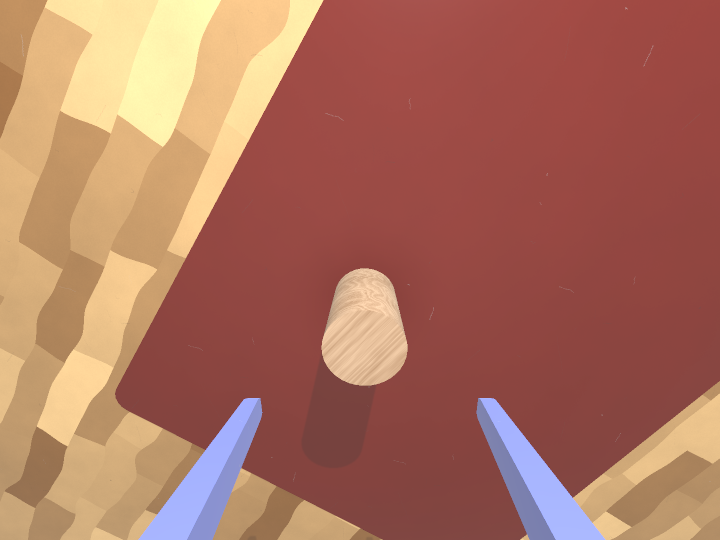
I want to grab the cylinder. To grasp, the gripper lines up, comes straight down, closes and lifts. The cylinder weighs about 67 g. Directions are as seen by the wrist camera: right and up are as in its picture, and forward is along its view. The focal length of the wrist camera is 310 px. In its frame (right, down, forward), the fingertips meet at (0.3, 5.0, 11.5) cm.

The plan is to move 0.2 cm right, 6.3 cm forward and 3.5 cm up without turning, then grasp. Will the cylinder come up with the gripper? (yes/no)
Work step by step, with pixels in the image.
Open fingertips: (299, 297) and (438, 296)
Their height above the table: 4.7 cm
Way in: clear.
The fingers overlap it by 2.3 cm from their tips.
They meet a corner or a slope.
That's too steep for friction to hold.
Answer: no

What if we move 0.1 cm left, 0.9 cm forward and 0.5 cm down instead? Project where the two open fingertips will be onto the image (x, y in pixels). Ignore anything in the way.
(265, 408) and (465, 408)

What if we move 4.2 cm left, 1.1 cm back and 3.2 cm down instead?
(126, 514) and (361, 516)

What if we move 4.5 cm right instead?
(380, 405) and (598, 405)

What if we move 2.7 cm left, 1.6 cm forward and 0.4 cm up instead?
(210, 380) and (399, 380)

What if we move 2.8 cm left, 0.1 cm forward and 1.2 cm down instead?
(187, 435) and (400, 435)

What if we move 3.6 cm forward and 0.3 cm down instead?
(284, 379) and (449, 379)

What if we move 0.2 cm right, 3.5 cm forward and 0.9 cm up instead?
(288, 356) and (454, 355)

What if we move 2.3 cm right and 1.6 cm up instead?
(322, 361) and (539, 361)
